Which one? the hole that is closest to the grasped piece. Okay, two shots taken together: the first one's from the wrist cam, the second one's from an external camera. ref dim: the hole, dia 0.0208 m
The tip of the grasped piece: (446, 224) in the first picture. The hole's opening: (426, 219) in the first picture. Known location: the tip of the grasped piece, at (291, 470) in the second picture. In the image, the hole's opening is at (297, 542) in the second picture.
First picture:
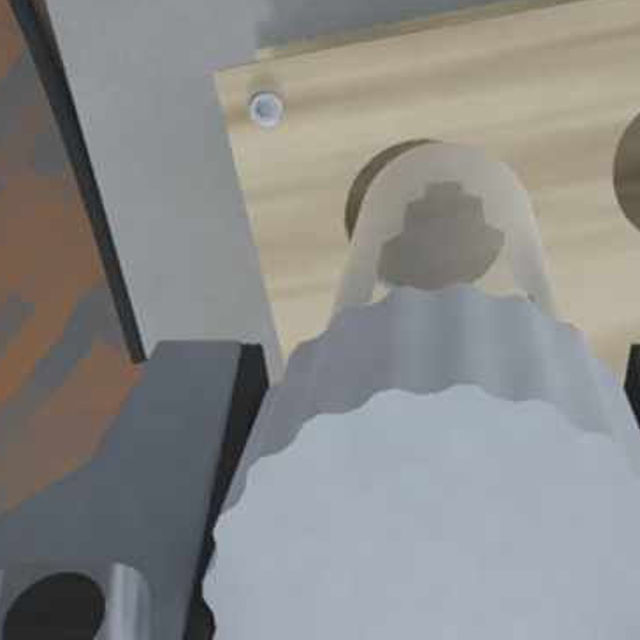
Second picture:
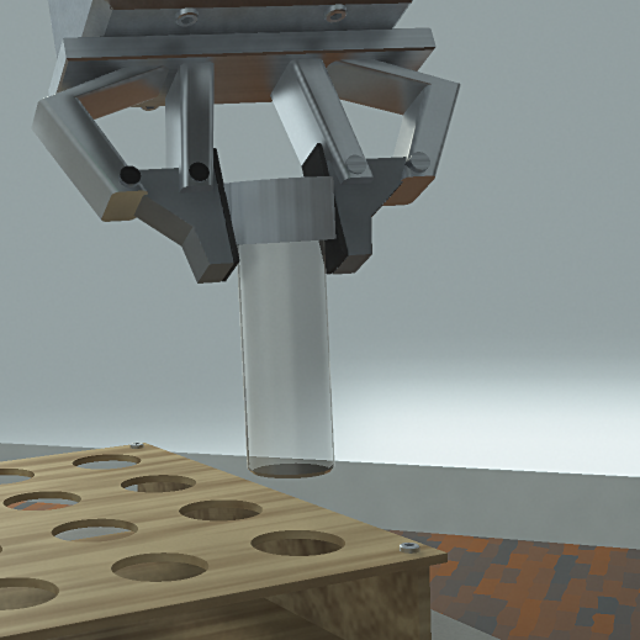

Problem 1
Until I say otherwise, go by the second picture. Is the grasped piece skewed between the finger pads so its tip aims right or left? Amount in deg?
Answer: 0°

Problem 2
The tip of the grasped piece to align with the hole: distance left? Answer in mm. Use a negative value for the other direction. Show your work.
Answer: Tip at (291, 470), hole at (297, 542)
Gap along the axis ≈ 17.4 mm
Pushed straight in, it lands at (293, 548)
Its miss has a component of 4.0 px left
Scale that way ≈ 4.61 px/mm
Offset = 4.0 / 4.61 = 0.9 mm
So: -0.9

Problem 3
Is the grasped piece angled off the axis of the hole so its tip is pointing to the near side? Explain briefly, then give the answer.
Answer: If it were straight, the grasped piece would be seen about 77° from end-on
It's seen about 79° from end-on
Its tail end leans 79 - 77 = 2° to the far side, so its tip points to the near side
So: Yes

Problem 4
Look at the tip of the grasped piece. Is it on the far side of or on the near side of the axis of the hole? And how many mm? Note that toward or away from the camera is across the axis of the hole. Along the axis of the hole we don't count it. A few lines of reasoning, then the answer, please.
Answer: The second picture: tip at (291, 470), hole at (297, 542)
The first picture: tip at (446, 224), hole at (426, 219)
Let g be the gap along the axis, d the offset away from the second picture's camera, and s the offset to the right in the second picture
s ≈ -0.9 mm
In the second picture it looks 15.4 mm out along the axis: 0.96 g + 0.27 d = 15.4
In the first picture it looks 0.3 mm out along the axis: 0.26 g + 0.92 d - 0.29 s = 0.3
Solving: g = 17.4 mm, d = -4.9 mm
So: 4.9 mm to the near side

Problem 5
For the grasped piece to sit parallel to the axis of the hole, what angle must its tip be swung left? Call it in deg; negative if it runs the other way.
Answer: 1
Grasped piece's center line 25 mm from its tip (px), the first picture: (446, 310)
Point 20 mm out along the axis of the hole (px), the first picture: (422, 268)
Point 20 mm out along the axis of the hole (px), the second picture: (294, 454)
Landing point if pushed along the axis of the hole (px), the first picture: (446, 187)
